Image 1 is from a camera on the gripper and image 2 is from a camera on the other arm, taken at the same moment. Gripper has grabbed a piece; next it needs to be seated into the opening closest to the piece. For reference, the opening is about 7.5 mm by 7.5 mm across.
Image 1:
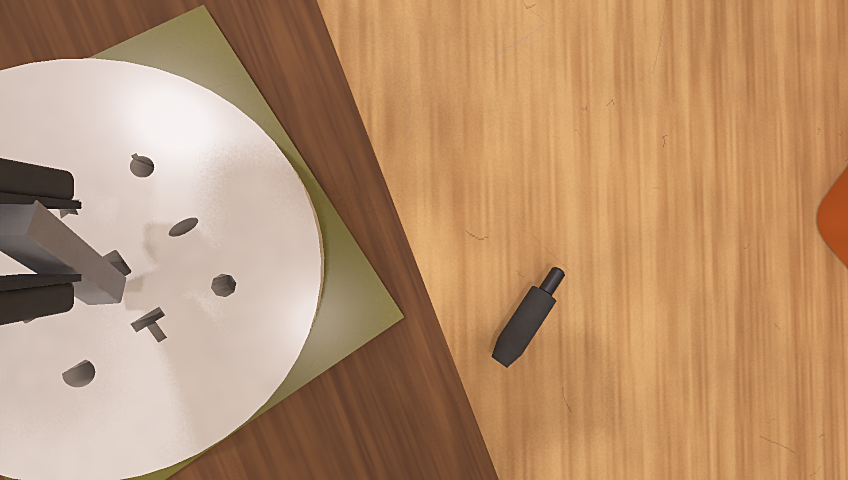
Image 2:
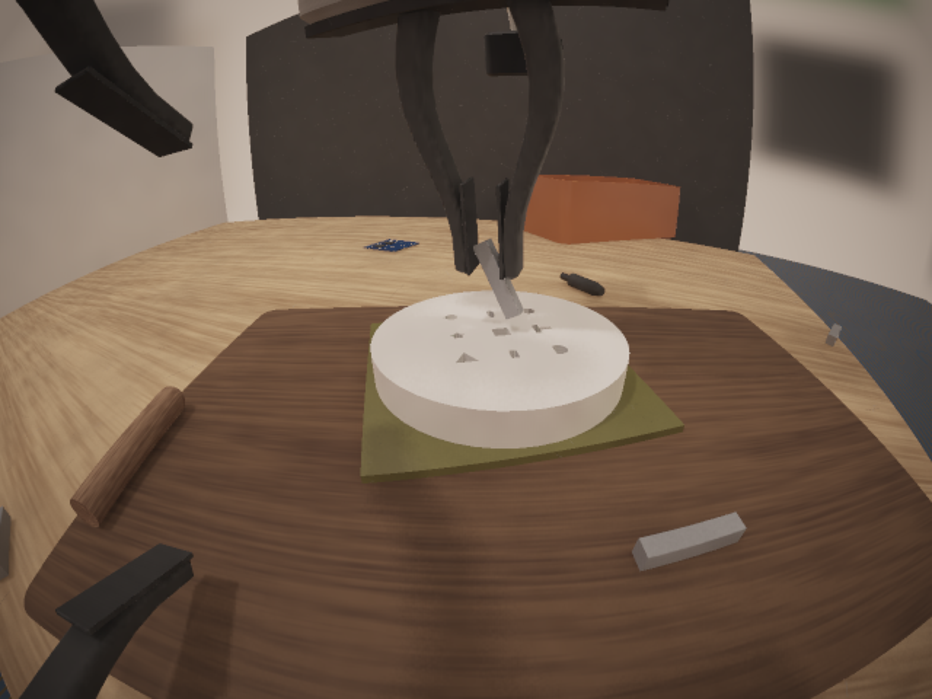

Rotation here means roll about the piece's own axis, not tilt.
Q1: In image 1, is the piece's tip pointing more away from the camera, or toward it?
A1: away
